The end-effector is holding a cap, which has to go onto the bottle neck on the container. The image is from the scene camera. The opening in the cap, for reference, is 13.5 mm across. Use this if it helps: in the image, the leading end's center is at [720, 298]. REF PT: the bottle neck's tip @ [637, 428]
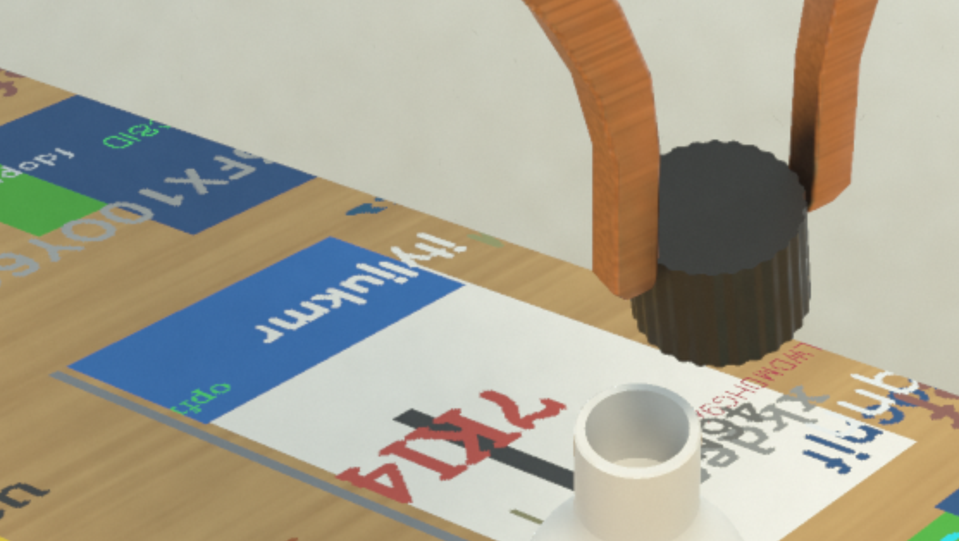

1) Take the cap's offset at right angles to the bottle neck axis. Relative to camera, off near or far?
Far

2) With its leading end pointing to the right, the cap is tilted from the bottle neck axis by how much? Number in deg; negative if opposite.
4

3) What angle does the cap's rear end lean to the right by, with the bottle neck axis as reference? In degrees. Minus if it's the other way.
-4

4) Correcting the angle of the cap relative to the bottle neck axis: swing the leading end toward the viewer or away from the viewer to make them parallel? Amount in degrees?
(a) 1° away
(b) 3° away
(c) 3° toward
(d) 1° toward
c
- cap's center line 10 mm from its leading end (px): [715, 229]
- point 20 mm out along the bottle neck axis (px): [637, 285]
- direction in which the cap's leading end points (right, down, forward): [0.06, 0.72, 0.69]
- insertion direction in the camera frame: [-0.02, 0.76, 0.65]
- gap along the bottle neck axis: 12.3 mm
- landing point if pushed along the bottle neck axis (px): [718, 385]
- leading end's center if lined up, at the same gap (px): [637, 341]
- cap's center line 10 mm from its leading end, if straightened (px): [722, 224]
